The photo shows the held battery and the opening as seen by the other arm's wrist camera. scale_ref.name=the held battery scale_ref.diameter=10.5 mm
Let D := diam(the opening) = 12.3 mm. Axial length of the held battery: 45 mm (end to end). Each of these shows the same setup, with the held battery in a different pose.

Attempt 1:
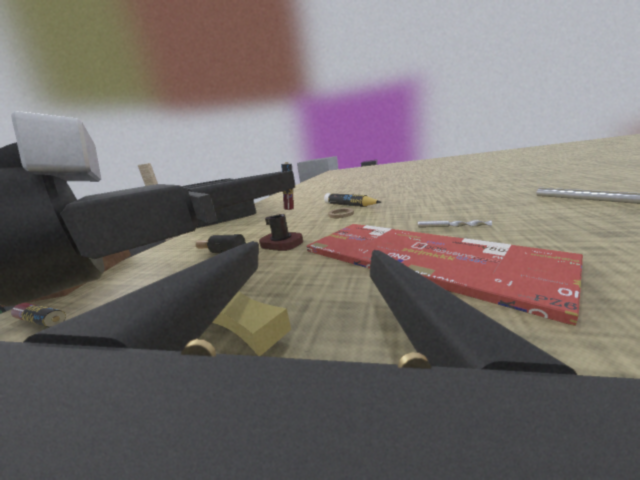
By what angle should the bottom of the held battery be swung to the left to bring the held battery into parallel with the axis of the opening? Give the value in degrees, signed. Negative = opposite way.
-7.4

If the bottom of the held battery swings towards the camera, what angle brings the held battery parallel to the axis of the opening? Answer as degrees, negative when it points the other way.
1.7
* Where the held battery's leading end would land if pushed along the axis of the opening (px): [289, 210]
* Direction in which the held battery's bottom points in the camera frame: [0.00, 0.94, 0.34]

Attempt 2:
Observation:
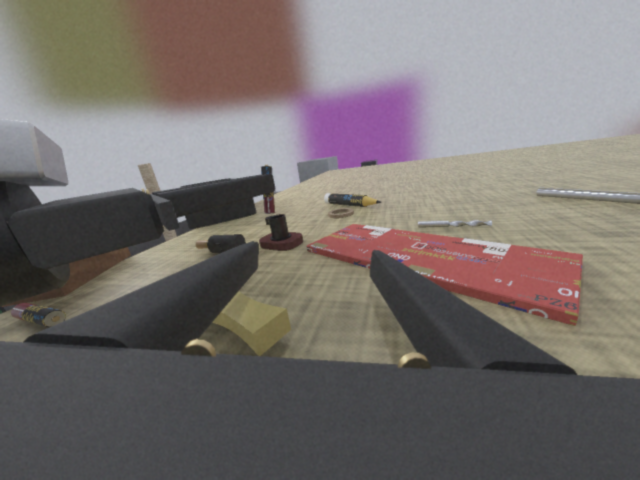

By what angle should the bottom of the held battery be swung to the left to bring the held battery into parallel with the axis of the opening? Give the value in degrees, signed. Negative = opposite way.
-7.6

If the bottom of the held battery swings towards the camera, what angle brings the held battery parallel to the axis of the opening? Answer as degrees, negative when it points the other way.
-6.7
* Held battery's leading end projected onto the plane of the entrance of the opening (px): [270, 214]
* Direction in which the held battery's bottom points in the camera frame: [0.03, 0.98, 0.20]

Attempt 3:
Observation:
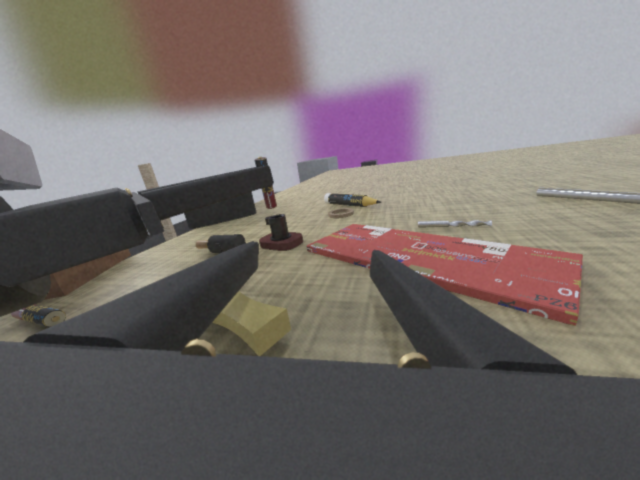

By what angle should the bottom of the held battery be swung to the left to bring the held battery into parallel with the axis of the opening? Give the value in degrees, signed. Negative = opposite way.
1.3

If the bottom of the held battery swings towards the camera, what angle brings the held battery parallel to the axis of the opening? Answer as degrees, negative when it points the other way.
10.8
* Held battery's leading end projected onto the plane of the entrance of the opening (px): [273, 216]
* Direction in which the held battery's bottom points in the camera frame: [0.11, 0.86, 0.50]

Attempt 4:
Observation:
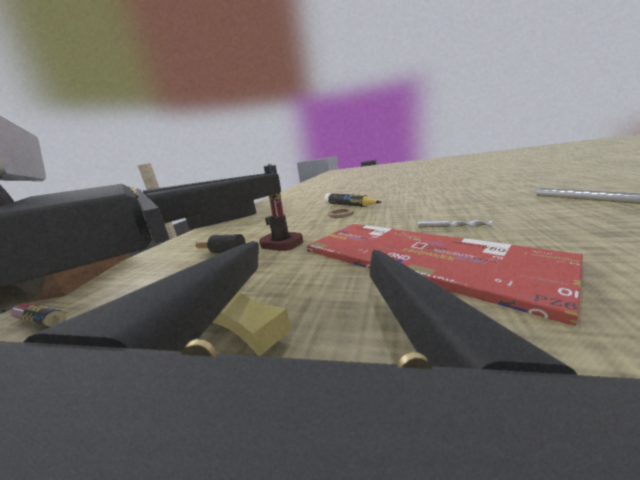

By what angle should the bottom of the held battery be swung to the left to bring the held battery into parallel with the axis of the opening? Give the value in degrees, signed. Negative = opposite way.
-1.7

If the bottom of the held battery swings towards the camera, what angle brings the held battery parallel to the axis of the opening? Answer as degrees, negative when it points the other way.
1.6
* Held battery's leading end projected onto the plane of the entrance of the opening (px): [278, 217]
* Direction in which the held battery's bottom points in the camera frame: [0.10, 0.93, 0.35]

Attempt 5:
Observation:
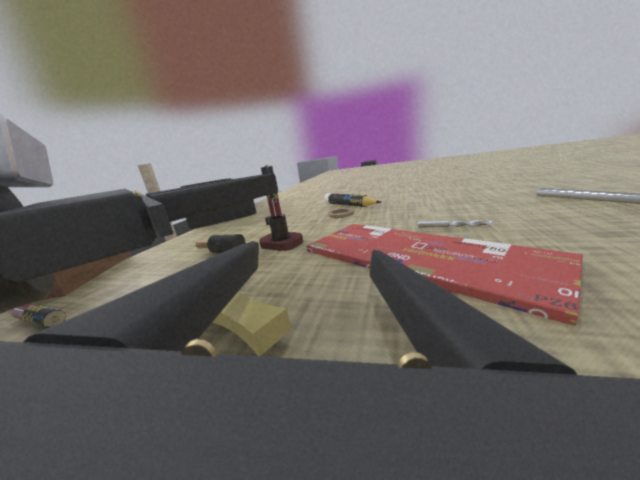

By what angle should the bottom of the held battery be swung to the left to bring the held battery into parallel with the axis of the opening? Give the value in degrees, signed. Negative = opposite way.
0.0

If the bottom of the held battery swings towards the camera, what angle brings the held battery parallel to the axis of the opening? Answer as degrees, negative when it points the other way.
0.0
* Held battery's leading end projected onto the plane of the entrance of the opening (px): [276, 216]
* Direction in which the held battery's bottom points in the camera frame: [0.14, 0.93, 0.33]

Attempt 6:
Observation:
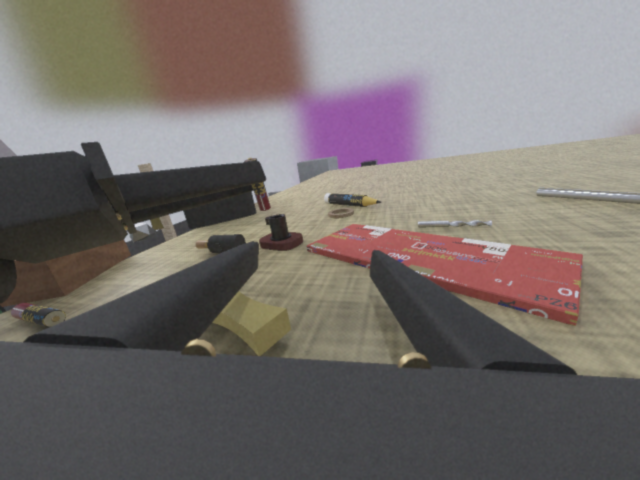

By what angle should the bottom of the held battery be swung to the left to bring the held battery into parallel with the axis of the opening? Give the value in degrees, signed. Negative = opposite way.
4.2

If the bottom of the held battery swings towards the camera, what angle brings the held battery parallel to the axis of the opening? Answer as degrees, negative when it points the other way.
11.2
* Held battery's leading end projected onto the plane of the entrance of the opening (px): [267, 218]
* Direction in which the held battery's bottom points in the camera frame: [0.16, 0.84, 0.52]

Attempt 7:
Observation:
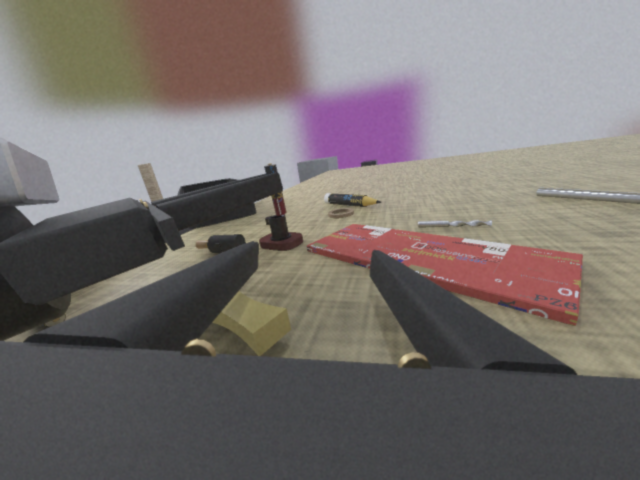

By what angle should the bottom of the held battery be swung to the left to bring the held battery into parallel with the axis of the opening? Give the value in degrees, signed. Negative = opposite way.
1.9

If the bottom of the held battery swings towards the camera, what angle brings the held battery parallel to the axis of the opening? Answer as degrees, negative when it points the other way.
4.2
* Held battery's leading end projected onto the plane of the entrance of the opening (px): [281, 216]
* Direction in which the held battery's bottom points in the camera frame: [0.15, 0.90, 0.41]

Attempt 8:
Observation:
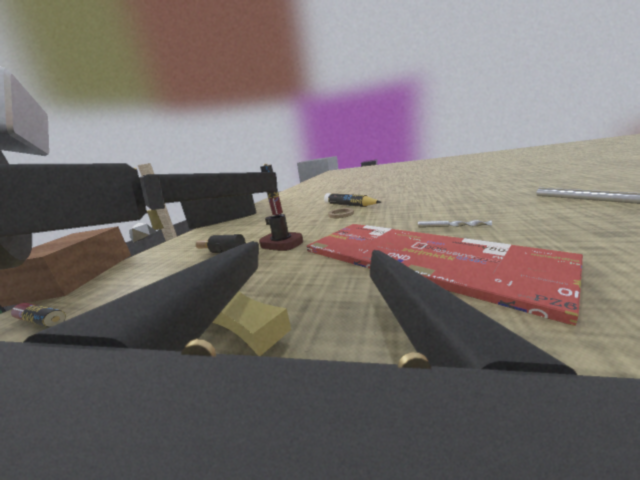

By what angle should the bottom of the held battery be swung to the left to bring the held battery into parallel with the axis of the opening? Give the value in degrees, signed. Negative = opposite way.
2.4

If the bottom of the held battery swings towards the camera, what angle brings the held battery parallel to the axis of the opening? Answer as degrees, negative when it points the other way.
0.0
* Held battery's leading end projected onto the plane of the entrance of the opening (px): [278, 216]
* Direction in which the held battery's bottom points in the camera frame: [0.18, 0.92, 0.34]
